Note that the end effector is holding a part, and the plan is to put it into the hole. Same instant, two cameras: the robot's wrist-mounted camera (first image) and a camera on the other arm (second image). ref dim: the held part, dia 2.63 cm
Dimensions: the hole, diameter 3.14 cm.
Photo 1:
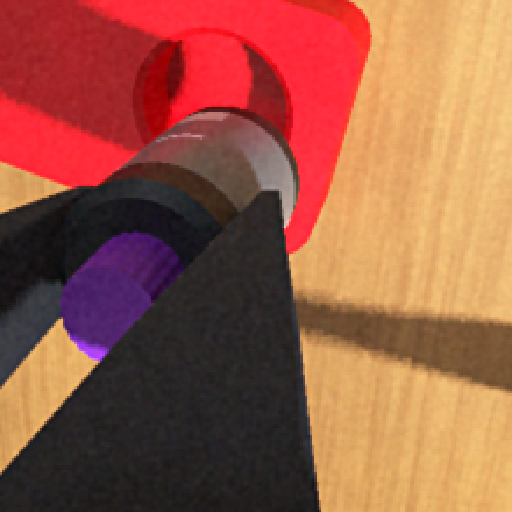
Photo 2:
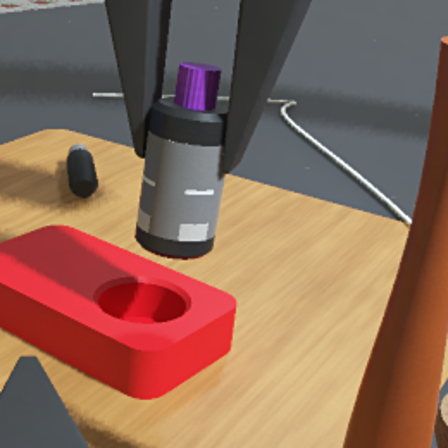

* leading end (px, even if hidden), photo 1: [230, 175]
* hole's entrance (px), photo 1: [210, 111]
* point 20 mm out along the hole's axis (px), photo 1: [179, 144]
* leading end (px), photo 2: [173, 246]
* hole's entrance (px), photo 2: [142, 298]
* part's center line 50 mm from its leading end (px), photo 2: [195, 98]
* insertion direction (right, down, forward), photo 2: [-0.07, 0.89, 0.44]
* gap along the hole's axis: 24.5 mm
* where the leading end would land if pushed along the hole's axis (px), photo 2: [167, 311]
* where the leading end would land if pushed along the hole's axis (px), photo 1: [263, 130]
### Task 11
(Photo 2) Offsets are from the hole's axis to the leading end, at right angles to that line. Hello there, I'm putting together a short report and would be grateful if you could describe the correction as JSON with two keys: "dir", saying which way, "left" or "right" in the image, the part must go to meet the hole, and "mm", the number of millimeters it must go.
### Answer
{"dir": "left", "mm": 9.0}
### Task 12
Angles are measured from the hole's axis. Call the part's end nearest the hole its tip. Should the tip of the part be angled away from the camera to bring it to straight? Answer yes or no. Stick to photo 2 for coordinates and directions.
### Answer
yes
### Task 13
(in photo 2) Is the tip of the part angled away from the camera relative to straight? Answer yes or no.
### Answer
no
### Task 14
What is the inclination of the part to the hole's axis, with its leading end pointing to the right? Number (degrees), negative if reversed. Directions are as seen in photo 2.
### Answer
-3
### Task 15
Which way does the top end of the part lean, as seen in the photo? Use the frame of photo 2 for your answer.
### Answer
Right
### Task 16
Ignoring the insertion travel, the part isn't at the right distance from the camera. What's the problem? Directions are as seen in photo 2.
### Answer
It's too close to the camera.
